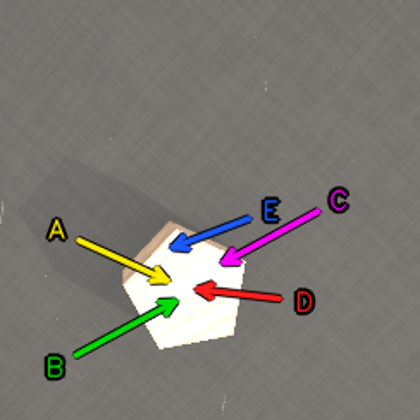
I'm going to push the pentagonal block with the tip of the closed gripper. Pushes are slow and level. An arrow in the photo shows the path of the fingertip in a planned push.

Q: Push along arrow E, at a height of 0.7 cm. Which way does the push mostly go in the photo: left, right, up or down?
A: left

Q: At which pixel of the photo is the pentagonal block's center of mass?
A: [183, 284]

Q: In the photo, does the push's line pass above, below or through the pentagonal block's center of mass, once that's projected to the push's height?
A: Above it

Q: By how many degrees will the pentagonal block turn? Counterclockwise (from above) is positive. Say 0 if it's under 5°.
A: 26
